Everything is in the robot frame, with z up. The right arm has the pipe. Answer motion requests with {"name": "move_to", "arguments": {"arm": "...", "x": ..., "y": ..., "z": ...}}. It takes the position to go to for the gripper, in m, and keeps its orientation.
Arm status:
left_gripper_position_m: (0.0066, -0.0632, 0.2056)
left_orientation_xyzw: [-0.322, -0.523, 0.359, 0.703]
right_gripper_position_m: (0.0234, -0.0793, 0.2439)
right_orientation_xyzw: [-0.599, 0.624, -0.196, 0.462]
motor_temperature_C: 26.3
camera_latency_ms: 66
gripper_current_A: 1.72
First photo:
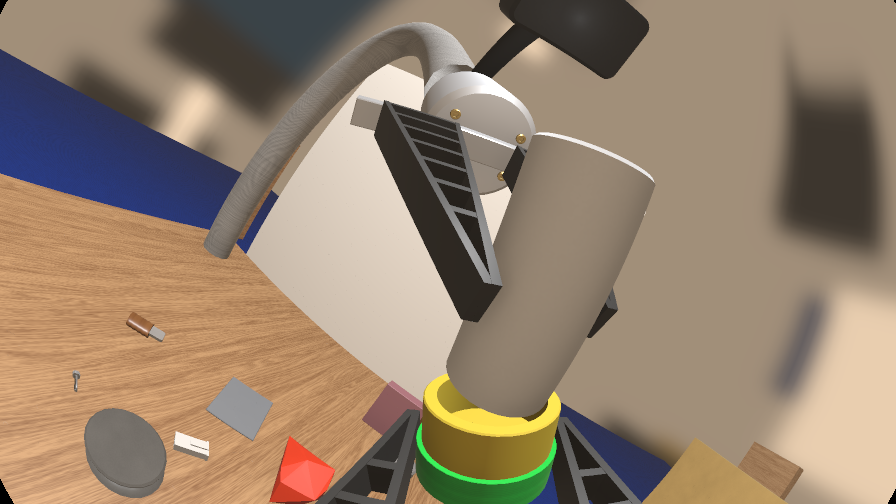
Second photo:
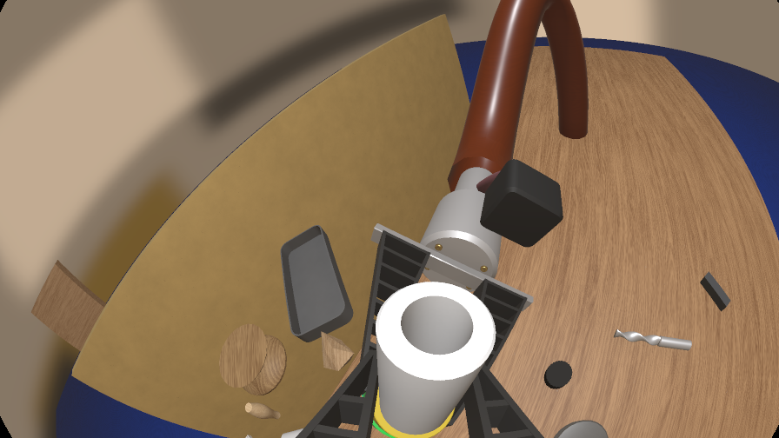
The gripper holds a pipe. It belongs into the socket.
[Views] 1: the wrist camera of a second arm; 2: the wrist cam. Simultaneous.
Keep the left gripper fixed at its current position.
{"name": "move_to", "arguments": {"arm": "left", "x": 0.0066, "y": -0.0632, "z": 0.2056}}
